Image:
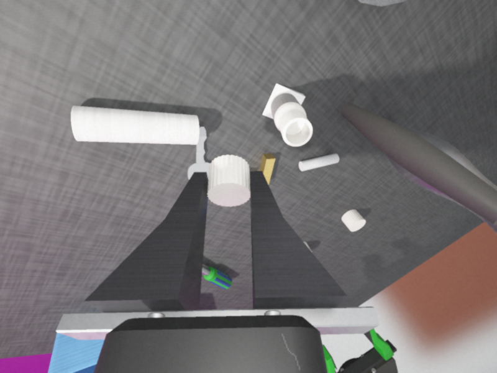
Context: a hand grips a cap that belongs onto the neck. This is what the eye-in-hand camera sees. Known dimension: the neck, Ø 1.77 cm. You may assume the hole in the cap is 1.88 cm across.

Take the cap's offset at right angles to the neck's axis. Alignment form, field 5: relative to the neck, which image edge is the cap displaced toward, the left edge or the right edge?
Left edge
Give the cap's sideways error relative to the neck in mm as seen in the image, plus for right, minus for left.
-44.0 mm
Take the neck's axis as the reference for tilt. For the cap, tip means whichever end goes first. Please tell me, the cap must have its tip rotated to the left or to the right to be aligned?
To the left.
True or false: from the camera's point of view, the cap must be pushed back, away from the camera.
False
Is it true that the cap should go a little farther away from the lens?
No
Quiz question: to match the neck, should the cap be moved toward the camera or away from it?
Toward it
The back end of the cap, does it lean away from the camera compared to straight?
Yes
